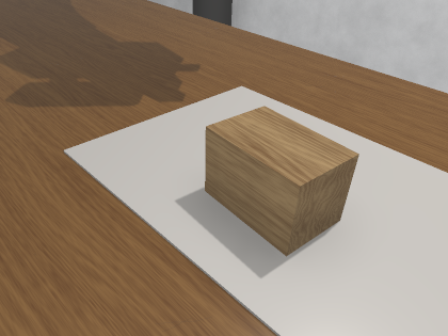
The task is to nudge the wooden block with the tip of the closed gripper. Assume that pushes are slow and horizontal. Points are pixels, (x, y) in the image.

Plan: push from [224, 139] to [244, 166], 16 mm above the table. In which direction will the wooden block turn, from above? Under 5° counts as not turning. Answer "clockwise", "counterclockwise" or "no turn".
no turn
